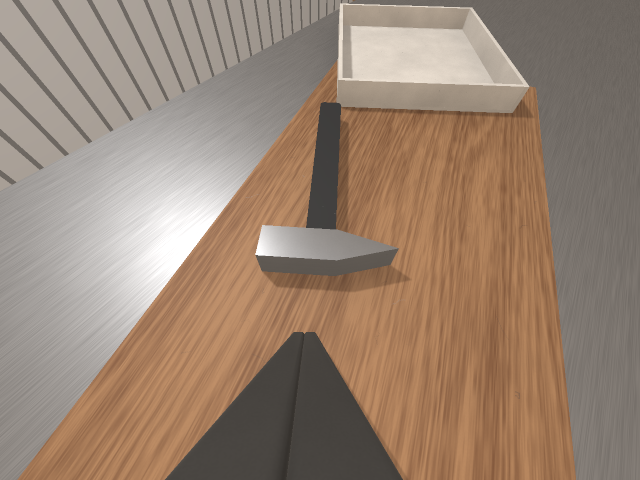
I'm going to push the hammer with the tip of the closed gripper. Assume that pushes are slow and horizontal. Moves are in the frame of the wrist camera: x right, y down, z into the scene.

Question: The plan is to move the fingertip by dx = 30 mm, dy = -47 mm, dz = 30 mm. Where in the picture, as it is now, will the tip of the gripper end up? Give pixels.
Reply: [355, 246]

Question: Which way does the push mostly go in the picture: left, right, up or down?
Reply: up

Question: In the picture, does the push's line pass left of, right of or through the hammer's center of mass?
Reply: Right of it

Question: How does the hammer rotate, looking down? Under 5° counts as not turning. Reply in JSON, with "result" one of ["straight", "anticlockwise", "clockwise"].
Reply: {"result": "anticlockwise"}
